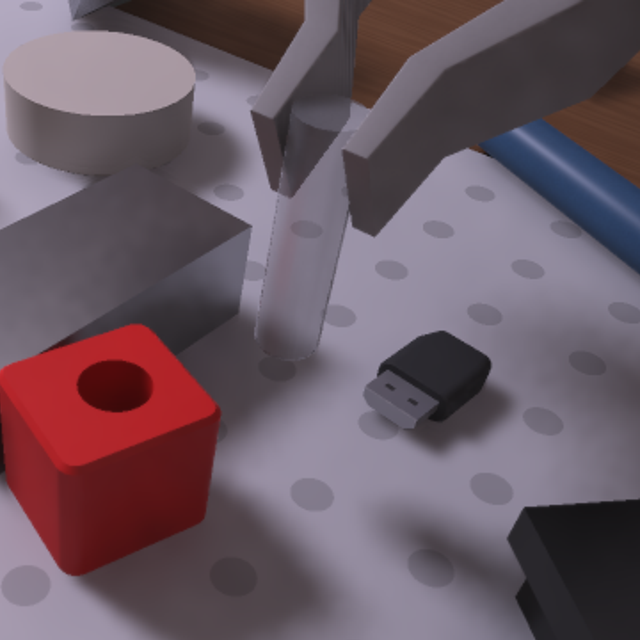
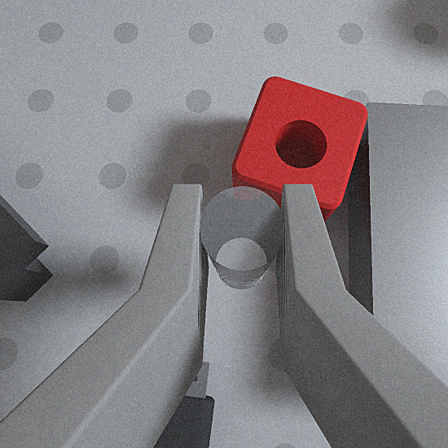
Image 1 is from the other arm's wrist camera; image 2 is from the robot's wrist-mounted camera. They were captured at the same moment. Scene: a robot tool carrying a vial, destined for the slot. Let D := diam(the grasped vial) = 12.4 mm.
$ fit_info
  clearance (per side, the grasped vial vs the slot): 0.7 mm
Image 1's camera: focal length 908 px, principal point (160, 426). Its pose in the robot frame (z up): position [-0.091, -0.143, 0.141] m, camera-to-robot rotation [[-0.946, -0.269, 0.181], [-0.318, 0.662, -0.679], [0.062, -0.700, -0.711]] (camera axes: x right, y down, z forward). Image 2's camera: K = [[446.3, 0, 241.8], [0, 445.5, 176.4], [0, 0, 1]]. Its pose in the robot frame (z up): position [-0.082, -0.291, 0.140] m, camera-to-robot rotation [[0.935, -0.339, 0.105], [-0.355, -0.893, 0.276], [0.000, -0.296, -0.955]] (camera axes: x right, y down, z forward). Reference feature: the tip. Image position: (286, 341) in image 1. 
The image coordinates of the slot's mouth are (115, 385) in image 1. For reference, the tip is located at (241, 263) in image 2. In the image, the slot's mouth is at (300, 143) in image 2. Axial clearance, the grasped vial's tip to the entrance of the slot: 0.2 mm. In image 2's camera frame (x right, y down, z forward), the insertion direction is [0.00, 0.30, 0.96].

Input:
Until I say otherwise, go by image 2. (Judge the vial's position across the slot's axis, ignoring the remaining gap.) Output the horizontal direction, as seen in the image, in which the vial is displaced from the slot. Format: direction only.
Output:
left
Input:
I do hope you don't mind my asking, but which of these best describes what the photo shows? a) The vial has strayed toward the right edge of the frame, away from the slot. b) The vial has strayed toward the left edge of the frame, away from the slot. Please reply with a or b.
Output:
b
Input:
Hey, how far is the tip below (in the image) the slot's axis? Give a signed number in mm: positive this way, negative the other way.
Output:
31.6
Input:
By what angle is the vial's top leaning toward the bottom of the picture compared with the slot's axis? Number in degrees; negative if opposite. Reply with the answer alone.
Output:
0
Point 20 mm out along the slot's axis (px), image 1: (118, 296)
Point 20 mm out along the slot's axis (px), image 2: (312, 110)
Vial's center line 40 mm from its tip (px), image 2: (242, 235)
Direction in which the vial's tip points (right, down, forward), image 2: [-0.01, 0.30, 0.95]
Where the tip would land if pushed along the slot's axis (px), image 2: (241, 263)
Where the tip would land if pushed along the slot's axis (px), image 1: (285, 342)
